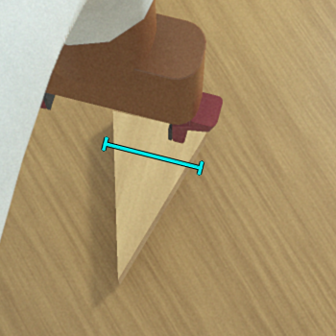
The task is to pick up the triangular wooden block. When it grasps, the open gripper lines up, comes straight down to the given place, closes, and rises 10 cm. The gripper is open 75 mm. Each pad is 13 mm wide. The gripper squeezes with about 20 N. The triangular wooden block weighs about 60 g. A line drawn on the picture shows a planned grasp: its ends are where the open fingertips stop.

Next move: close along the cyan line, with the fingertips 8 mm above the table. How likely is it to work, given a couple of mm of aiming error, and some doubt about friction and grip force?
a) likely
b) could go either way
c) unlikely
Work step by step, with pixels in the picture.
Open fingertips: (105, 143) and (200, 168)
Way in: clear.
The fingers overlap it by 15 mm from their tips.
Width at the pads: 61 mm
Once gripped, the pads press on it about 15° from head-on.
Weight: about 60 g
Center of mass: (146, 177), 18 mm horizontally from the middle of where it's gripped
The pads can hold that.
Answer: a
